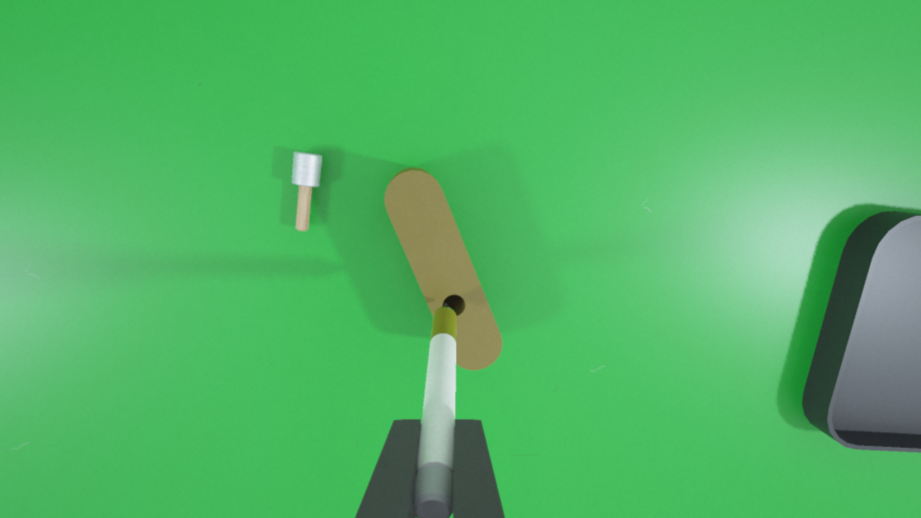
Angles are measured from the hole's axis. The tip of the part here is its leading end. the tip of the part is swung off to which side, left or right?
right

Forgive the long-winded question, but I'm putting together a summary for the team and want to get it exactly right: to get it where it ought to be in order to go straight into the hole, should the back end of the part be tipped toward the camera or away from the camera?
Toward

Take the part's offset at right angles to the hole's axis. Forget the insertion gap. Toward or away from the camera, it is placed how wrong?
Too much toward the camera

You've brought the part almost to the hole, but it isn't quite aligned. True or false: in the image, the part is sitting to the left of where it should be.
True

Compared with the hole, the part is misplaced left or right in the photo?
Left
